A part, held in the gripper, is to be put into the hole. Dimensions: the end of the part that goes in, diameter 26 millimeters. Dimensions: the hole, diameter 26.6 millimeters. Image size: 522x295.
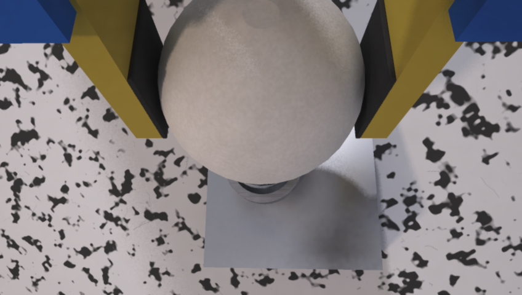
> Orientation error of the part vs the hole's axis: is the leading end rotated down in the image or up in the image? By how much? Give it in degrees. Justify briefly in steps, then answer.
Leading end at (260, 159)
50 mm back along its center line: (261, 97)
If it were straight, that would be at (228, 114)
The difference has a component of 15.3 px up in the image
At about 3.32 px/mm, that's 15.3 / 3.32 = 4.6 mm
Its rear end leans asin(4.6 / 50) = 5° that way, so its leading end points down in the image
Final answer: down, 5°
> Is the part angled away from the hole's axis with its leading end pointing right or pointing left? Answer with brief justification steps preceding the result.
Leading end at (260, 159)
50 mm back along its center line: (261, 97)
If it were straight, that would be at (228, 114)
The difference has a component of 31.9 px right
At about 3.51 px/mm, that's 31.9 / 3.51 = 9.1 mm
Its rear end leans asin(9.1 / 50) = 10° that way, so its leading end points left
Final answer: left
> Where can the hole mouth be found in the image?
(262, 163)
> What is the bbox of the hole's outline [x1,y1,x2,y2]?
[232, 133, 294, 194]
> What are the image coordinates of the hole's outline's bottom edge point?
(263, 194)
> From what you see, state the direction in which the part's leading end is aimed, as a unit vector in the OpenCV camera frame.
[0.01, 0.37, 0.93]
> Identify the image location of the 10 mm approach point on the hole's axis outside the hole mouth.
(258, 156)
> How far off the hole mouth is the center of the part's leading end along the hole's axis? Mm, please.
6.0 mm
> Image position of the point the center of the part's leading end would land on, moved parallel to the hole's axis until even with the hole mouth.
(263, 162)
